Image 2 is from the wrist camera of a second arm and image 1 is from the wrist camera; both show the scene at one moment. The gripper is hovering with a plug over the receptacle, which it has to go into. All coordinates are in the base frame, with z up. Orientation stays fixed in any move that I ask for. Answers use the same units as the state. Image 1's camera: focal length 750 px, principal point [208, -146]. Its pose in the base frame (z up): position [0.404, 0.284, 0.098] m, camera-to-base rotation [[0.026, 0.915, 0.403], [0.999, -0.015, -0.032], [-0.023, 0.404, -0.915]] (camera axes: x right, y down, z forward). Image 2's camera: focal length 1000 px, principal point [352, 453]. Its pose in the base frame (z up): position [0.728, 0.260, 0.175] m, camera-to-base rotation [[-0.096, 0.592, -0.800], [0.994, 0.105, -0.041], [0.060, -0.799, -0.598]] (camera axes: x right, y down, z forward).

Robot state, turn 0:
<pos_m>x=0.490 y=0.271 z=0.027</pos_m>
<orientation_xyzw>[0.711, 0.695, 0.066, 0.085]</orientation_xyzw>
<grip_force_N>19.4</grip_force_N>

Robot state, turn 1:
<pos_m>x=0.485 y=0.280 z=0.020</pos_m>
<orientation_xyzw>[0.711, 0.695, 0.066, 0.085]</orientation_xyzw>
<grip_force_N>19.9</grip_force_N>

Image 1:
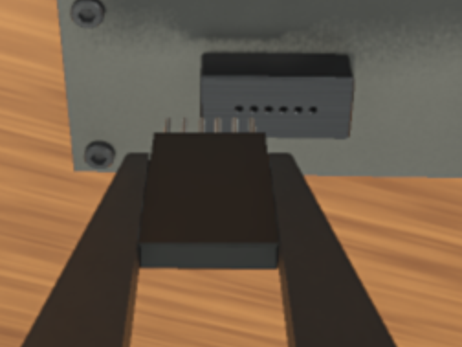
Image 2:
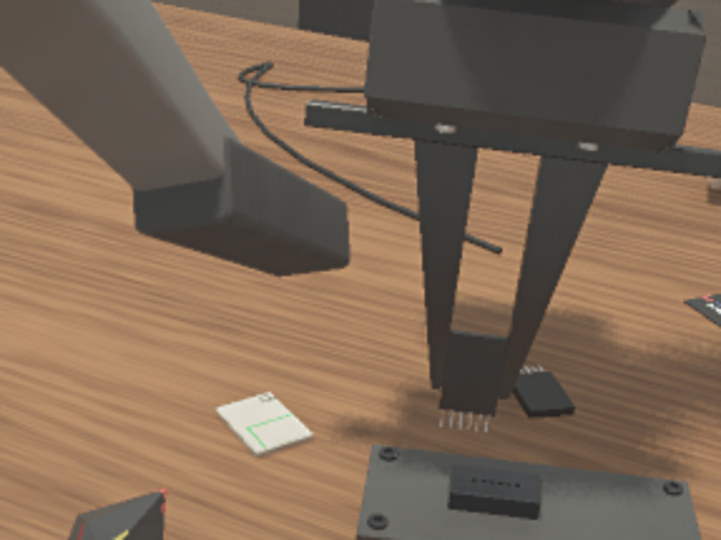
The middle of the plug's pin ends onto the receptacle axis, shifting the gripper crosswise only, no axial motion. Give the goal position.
x=0.494 y=0.291 z=0.020
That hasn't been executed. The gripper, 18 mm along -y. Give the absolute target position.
x=0.485 y=0.262 z=0.020
